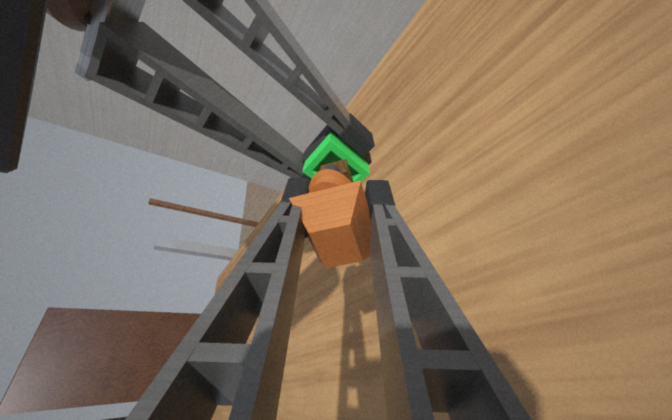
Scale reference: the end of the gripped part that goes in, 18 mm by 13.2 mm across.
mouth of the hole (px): (336, 172)
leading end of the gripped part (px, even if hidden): (338, 177)
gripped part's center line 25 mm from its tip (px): (338, 205)
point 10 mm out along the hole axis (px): (335, 182)
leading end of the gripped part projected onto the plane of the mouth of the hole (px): (338, 174)
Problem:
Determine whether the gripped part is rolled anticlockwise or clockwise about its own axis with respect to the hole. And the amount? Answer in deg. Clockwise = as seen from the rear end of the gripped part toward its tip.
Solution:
32° clockwise
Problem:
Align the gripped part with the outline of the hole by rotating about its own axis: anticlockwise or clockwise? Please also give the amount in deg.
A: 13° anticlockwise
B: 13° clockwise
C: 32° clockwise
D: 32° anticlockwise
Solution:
D
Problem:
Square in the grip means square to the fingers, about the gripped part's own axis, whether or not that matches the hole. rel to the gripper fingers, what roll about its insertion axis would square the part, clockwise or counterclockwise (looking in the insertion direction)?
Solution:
clockwise
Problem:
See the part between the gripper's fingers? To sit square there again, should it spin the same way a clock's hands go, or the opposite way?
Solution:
It should spin the same way as a clock's hands, by 18°.
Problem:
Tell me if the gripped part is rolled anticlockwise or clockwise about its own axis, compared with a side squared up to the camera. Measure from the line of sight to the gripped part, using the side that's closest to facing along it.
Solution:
anticlockwise
